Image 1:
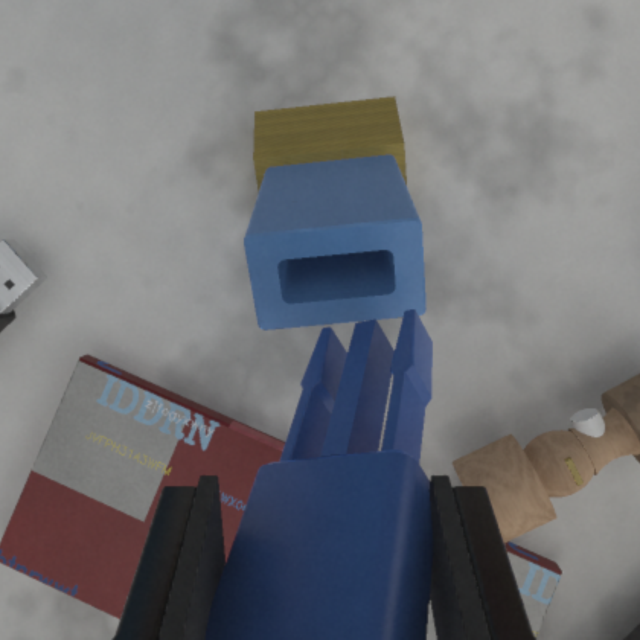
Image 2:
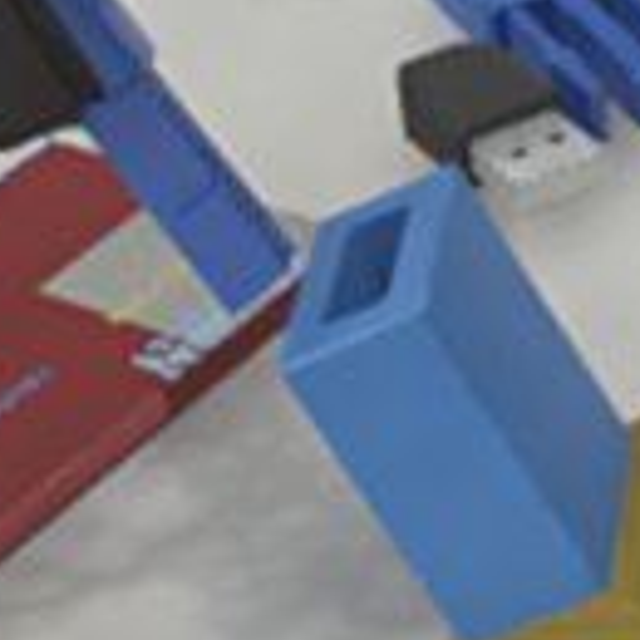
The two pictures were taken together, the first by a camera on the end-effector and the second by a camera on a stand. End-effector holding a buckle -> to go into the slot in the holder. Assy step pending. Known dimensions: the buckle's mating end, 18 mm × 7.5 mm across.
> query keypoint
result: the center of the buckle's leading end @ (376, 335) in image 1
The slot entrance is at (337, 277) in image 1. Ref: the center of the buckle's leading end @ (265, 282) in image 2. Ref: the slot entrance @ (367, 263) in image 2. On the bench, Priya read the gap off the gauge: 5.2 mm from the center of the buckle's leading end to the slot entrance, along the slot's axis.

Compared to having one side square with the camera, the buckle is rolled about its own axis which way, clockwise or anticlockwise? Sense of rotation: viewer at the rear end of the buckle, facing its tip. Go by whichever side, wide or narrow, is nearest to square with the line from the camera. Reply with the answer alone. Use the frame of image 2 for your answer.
clockwise
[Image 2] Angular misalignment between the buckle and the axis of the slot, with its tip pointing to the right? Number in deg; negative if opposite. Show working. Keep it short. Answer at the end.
Tip at (265, 282)
20 mm back along its center line: (144, 129)
If it were straight, that would be at (163, 131)
The difference has a component of 16.0 px to the left
At about 9.89 px/mm, that's 16.0 / 9.89 = 1.6 mm
Its rear end leans asin(1.6 / 20) = 5° that way, so its tip points to the right
Answer: 5
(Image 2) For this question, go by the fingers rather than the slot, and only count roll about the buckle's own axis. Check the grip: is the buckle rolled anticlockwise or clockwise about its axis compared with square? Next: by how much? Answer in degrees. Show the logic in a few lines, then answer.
Across its tip, its midline runs from (236, 305) to (294, 260)
Square in the fingers, that would run from (240, 300) to (290, 265)
So it's rolled about 28° anticlockwise
Answer: 28 degrees anticlockwise
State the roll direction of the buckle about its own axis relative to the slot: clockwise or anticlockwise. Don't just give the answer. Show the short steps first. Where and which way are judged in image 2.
Across its tip, its midline runs from (236, 305) to (294, 260)
Matched to the slot, that would run from (239, 302) to (291, 263)
So it's rolled about 20° anticlockwise
Answer: anticlockwise
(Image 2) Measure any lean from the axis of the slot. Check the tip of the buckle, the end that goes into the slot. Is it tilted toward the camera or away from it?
Toward the camera
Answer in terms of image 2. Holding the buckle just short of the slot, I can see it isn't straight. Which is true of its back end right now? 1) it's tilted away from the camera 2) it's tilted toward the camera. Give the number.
1
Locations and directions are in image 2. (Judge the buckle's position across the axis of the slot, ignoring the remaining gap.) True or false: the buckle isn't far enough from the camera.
True
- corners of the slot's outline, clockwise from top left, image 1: (276, 260), (393, 248), (396, 293), (283, 304)
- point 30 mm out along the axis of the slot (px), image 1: (342, 397)
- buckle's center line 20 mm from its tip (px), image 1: (352, 445)
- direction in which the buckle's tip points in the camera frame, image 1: [0.22, -0.57, 0.79]
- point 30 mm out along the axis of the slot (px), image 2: (216, 36)
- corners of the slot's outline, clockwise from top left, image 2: (347, 229), (413, 200), (387, 299), (320, 329)
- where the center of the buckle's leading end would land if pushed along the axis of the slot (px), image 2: (291, 321)
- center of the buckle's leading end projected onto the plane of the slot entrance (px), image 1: (373, 318)
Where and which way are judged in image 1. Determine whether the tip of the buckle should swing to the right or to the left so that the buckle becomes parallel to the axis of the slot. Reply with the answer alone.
left
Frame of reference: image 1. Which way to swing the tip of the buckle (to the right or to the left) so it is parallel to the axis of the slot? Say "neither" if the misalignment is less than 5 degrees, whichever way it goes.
left
